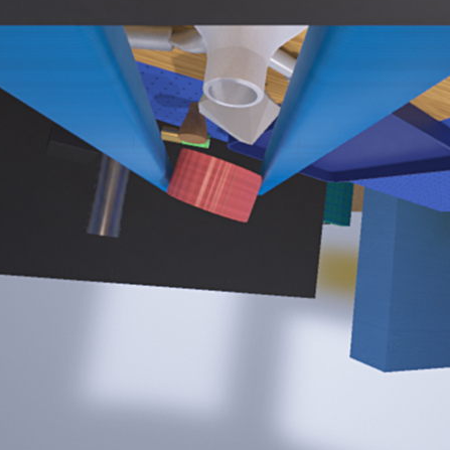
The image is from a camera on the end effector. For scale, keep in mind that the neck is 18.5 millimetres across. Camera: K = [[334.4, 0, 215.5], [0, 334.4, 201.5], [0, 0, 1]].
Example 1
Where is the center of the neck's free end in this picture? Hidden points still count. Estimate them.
(232, 94)
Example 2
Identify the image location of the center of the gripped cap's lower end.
(222, 163)
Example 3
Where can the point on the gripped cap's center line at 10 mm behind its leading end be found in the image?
(211, 195)
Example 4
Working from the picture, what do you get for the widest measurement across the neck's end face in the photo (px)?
61
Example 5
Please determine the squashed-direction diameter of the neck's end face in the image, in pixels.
28
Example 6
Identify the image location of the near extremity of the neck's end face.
(234, 79)
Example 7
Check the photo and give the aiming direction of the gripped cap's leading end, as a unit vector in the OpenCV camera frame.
[0.34, -0.94, -0.05]
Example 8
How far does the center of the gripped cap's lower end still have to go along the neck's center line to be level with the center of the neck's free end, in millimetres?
22 mm
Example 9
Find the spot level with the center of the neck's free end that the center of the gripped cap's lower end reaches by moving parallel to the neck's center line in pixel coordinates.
(232, 93)
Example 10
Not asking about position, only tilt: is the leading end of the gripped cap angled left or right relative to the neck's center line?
right
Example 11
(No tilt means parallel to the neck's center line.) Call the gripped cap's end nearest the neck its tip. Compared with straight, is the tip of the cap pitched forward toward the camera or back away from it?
The tip is pitched forward toward the camera.
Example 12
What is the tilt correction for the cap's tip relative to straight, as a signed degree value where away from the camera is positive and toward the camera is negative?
+10.5°
